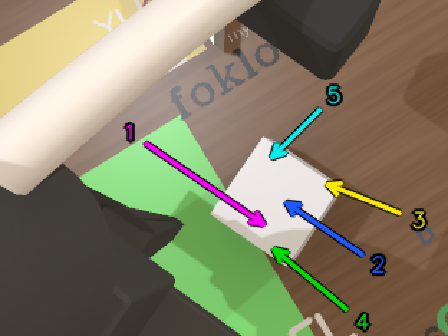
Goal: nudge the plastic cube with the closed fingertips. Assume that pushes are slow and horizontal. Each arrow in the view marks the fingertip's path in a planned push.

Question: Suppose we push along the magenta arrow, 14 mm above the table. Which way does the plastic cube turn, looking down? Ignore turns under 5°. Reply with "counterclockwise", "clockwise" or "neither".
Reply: counterclockwise
